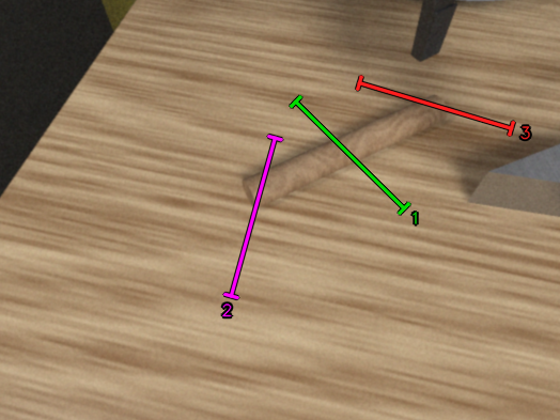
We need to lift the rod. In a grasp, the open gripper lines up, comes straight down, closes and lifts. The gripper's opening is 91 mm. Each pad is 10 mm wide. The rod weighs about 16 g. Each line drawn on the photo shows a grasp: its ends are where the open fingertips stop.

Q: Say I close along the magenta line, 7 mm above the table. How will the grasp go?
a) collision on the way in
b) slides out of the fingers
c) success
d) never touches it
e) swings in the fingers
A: b
